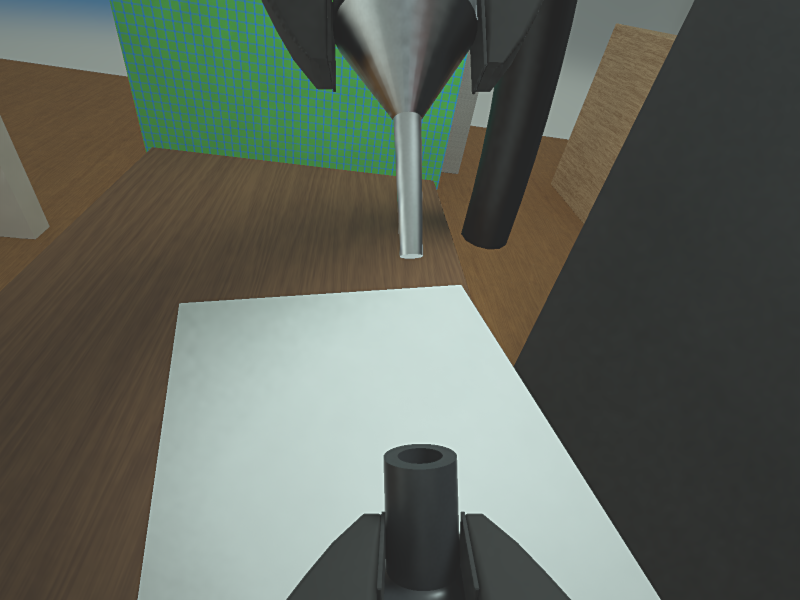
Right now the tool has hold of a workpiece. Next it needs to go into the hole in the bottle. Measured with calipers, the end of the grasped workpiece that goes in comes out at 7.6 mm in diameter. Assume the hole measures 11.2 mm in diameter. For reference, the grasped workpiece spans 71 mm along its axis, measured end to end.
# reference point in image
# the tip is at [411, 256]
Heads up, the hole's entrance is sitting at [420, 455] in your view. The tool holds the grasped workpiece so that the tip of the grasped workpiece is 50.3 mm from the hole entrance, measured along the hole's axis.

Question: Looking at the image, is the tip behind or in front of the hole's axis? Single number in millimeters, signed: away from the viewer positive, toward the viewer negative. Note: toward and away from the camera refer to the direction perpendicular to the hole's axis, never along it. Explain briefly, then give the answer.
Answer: Tip at [411, 256], hole at [420, 455]
Gap along the axis ≈ 50.3 mm
Pushed straight in, it lands at [416, 448]
Its miss has a component of 7.2 px away from the viewer
Scale that way ≈ 1.33 px/mm
Offset = 7.2 / 1.33 = 5.4 mm
Answer: 5.4

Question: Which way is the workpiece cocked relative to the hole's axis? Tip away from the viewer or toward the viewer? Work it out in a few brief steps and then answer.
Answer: Tip at [411, 256]
50 mm back along its center line: [406, 74]
If it were straight, that would be at [406, 68]
The difference has a component of 6.2 px away from the viewer
At about 2.18 px/mm, that's 6.2 / 2.18 = 2.8 mm
Its back end leans asin(2.8 / 50) = 3° that way, so its tip points toward the viewer
Answer: toward

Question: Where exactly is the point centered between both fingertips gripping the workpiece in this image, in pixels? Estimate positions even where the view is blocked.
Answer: [406, 79]

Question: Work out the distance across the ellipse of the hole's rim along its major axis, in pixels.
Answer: 45 px

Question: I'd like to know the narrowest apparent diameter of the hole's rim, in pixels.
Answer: 16 px

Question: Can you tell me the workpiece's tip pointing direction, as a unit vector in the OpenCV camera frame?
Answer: [0.03, 1.00, -0.07]
